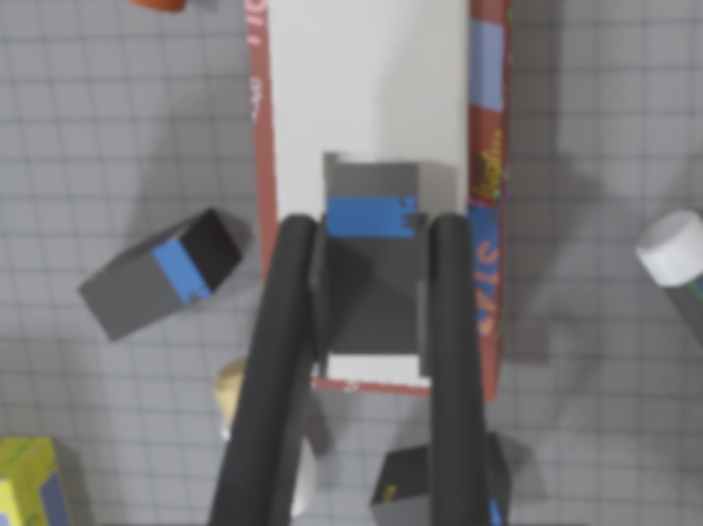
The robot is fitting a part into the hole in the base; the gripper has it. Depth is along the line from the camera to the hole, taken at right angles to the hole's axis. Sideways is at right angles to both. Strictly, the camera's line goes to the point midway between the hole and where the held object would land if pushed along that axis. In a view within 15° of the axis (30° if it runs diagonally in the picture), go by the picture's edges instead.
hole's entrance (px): (363, 223)
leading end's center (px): (379, 235)
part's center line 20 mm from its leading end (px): (374, 271)
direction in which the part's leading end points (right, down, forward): [0.00, -0.25, 0.97]
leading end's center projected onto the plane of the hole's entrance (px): (385, 224)
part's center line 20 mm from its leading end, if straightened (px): (358, 273)
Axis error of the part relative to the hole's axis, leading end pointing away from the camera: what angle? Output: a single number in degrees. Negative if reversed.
6
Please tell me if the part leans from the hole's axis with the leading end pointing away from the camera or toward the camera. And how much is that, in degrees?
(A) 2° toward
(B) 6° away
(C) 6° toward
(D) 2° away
B
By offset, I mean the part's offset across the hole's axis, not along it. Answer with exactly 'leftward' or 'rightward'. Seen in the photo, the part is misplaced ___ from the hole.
rightward
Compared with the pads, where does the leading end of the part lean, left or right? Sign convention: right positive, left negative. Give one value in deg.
0
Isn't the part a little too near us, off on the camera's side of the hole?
Yes
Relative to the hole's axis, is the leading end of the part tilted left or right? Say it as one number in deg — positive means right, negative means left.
-7
